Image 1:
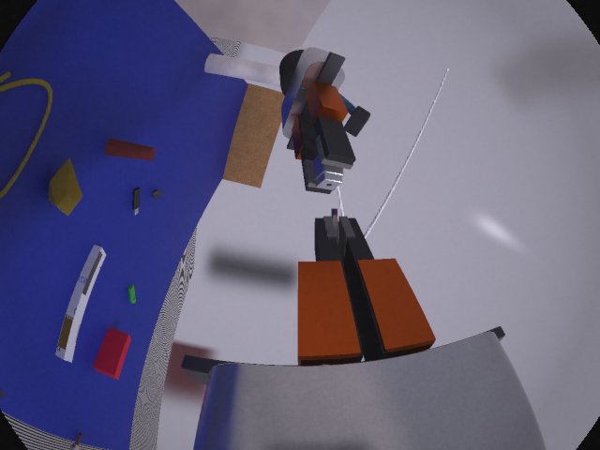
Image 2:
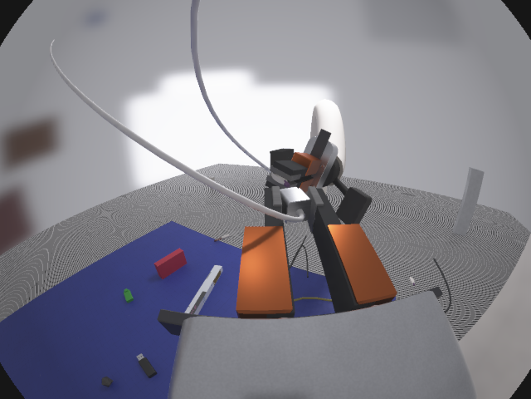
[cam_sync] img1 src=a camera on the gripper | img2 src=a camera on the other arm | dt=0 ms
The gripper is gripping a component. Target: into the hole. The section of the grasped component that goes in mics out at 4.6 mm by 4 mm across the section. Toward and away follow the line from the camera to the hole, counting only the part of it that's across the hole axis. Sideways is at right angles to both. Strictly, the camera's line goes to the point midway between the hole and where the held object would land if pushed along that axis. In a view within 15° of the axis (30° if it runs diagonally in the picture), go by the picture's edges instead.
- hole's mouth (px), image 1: [328, 185]
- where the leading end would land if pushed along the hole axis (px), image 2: [298, 197]
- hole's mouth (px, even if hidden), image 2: [287, 196]
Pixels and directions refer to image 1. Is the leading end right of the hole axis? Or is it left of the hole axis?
right
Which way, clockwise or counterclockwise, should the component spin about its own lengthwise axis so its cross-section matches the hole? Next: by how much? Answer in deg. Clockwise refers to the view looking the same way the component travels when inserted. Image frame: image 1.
Can't tell exactly from this view: somewhere between 55.0° clockwise and 5.0° clockwise. A closer look or another angle would help.
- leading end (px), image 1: [334, 208]
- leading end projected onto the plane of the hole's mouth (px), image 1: [332, 179]
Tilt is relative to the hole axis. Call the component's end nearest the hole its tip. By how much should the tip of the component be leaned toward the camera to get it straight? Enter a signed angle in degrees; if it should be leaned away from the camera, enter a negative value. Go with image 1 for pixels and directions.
-10.8°
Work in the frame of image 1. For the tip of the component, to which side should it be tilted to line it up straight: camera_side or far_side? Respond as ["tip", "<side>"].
["tip", "far_side"]
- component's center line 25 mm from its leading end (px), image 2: [275, 175]
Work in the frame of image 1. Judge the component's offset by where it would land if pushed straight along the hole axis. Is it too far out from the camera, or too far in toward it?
Too far in toward the camera, 10.5 mm.
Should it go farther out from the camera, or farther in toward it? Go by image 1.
Farther out from the camera, 10.5 mm.
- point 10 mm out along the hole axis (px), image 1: [329, 196]
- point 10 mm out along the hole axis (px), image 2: [282, 191]
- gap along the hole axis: 22.8 mm
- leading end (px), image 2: [288, 185]
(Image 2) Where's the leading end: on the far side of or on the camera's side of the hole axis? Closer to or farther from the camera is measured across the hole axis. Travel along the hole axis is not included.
far side
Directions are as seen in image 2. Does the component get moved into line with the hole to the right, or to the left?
left
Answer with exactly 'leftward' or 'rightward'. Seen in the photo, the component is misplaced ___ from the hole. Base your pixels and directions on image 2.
rightward
